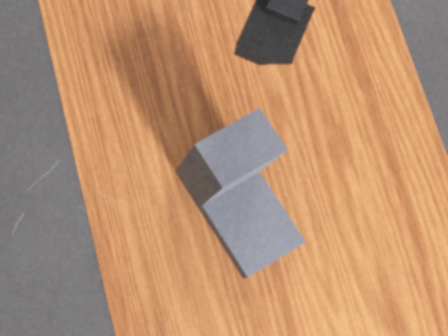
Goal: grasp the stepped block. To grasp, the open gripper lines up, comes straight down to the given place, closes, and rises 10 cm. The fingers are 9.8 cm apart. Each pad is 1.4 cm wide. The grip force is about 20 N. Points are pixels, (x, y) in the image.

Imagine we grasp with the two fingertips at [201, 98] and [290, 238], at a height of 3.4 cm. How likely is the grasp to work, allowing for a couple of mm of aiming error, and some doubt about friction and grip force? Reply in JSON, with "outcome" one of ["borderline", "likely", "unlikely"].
{"outcome": "likely"}
